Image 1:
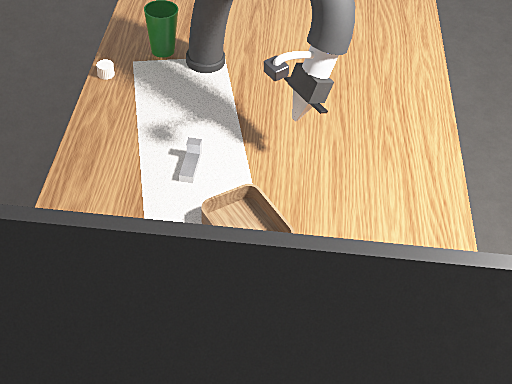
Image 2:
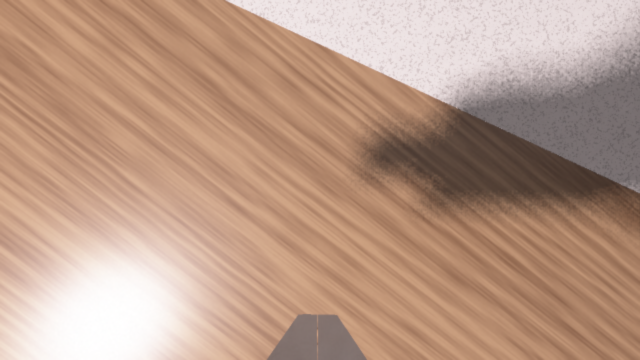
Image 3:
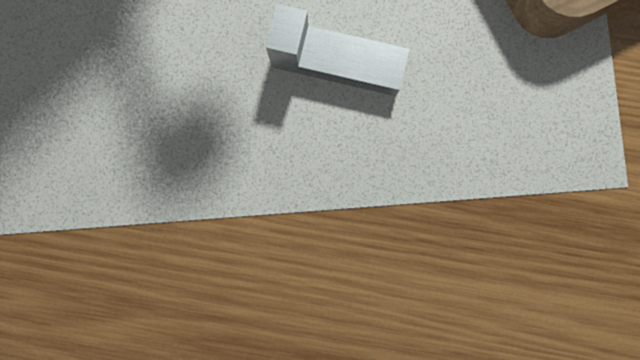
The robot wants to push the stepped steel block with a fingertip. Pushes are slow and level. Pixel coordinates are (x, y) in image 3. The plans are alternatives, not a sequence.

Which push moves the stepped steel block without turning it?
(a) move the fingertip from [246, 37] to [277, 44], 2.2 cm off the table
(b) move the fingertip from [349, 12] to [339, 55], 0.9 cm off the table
(a)

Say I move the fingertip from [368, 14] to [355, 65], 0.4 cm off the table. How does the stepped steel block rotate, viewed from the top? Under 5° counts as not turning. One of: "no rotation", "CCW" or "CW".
CW

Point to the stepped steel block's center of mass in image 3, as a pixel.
[327, 53]

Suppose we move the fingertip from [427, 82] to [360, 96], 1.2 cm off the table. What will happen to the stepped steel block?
It slides, and turns clockwise by about 25° (seen from above).

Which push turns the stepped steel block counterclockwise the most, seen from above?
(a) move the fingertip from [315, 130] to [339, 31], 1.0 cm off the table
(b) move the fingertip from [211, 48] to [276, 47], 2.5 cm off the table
(a)

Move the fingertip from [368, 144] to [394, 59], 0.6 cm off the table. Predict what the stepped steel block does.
It slides, and turns counterclockwise by about 30° (seen from above).

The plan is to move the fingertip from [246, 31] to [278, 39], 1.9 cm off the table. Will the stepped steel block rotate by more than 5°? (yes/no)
no

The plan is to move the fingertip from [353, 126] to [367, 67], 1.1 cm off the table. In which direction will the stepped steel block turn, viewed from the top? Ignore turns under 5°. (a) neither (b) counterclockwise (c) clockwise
b

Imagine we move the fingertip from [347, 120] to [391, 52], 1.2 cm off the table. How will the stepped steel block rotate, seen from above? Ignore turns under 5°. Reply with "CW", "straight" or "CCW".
CCW
